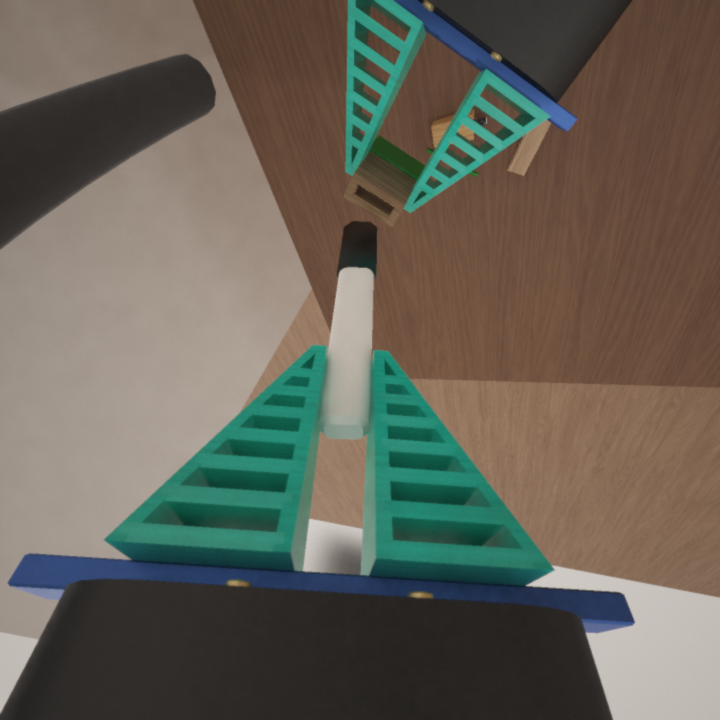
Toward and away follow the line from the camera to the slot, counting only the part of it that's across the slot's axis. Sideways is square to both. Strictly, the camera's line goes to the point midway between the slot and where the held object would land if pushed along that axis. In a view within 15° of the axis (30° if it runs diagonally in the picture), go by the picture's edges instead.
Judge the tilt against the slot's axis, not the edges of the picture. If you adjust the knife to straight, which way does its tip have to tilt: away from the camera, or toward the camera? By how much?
Toward the camera, 7.4 degrees

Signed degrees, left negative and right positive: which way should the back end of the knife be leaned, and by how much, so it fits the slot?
-11.3°

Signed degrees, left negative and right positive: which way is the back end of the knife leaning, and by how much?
+11.3°

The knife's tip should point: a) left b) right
b

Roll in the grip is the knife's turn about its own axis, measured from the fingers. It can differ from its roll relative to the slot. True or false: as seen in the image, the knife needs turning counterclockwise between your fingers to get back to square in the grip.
False

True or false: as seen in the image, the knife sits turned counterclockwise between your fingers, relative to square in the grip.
True

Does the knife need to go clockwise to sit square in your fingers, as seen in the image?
Yes

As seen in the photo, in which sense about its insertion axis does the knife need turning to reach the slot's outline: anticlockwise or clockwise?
clockwise

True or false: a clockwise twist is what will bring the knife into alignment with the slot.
True

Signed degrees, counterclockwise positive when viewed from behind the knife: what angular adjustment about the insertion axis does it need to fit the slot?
-26.3

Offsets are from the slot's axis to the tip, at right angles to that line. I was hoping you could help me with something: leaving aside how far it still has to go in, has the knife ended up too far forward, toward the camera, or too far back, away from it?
back

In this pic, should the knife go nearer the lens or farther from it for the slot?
Nearer

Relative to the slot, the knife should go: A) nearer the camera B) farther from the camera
A
